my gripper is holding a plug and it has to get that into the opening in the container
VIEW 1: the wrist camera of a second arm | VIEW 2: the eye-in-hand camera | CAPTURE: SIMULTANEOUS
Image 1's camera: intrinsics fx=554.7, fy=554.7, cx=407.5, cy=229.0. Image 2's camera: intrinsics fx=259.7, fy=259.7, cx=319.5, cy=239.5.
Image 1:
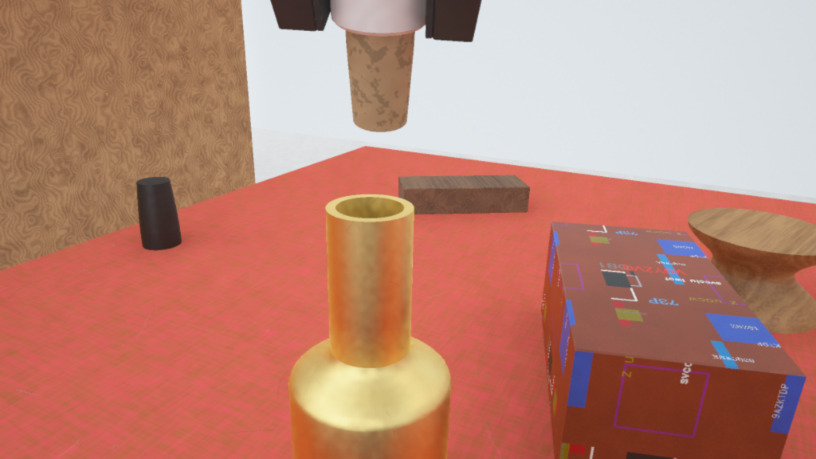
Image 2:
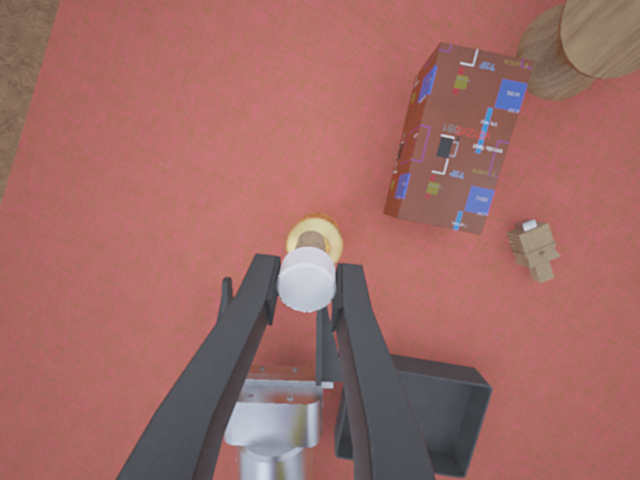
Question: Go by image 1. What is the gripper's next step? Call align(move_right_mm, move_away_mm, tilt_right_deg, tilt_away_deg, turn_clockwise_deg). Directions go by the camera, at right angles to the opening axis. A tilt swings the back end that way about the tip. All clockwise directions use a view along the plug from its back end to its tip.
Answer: align(-2.6, -14.9, 0, 17, 0)
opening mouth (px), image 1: (369, 207)
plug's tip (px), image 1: (380, 119)
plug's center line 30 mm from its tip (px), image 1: (380, 1)
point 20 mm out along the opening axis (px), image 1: (369, 127)
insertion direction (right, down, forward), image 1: [-0.02, 0.94, 0.35]
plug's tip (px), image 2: (311, 242)
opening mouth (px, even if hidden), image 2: (310, 261)
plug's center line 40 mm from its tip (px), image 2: (305, 290)
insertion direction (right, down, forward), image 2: [0.03, -0.17, 0.99]
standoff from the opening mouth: 19 mm
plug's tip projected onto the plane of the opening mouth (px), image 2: (313, 236)
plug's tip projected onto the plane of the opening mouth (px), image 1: (379, 190)
